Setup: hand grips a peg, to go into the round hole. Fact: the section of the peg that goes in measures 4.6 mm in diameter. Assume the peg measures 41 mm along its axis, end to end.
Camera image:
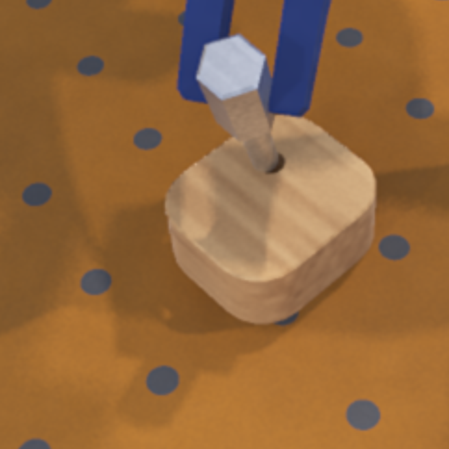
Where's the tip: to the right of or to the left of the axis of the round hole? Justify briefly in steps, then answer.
Tip at [264, 159], round hole at [270, 162]
Gap along the axis ≈ 1.0 mm
Pushed straight in, it lands at [265, 162]
Its miss has a component of 5.6 px left
Scale that way ≈ 5.89 px/mm
Offset = 5.6 / 5.89 = 1.0 mm
Answer: left

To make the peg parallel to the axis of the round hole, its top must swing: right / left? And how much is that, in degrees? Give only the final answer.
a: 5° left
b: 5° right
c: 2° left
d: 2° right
b

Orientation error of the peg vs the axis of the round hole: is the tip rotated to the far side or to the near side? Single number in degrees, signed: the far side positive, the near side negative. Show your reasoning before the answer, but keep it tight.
Tip at [264, 159]
30 mm back along its center line: [241, 95]
If it were straight, that would be at [255, 29]
The difference has a component of 54.1 px to the near side
At about 4.95 px/mm, that's 54.1 / 4.95 = 10.9 mm
Its top leans asin(10.9 / 30) = 21° that way, so its tip points to the far side
Answer: 21
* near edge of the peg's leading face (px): [266, 172]
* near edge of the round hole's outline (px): [271, 173]
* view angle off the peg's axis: 19°
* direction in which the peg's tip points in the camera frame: [0.10, 0.23, 0.97]
